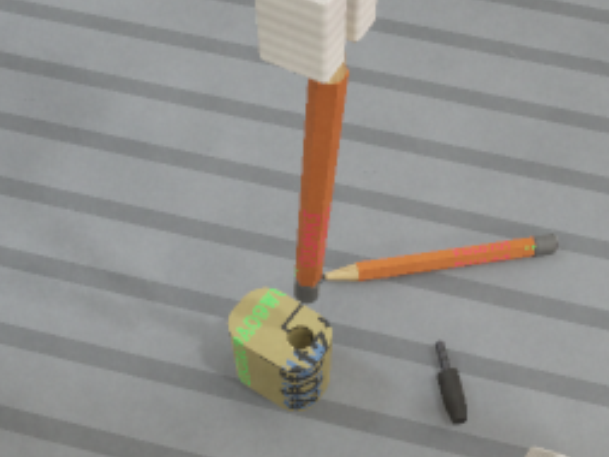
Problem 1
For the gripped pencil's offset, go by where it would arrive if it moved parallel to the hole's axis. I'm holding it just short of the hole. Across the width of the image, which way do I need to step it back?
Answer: To the left.

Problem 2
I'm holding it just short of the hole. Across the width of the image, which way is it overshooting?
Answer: To the right.

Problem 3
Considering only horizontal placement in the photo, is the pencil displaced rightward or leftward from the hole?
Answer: It's displaced rightward.

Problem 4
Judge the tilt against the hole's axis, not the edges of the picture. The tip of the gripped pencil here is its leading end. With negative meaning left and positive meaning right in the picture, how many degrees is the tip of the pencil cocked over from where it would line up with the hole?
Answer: -3.0°

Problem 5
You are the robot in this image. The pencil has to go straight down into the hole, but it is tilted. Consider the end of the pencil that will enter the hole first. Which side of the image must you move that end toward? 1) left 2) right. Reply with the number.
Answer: 2

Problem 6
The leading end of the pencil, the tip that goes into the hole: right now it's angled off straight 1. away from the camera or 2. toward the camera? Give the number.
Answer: 1

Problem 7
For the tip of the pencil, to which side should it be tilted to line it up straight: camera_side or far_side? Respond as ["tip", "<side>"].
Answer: ["tip", "camera_side"]

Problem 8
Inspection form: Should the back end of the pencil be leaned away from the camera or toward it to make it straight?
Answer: The back end should be leaned 5.0° away from the camera.
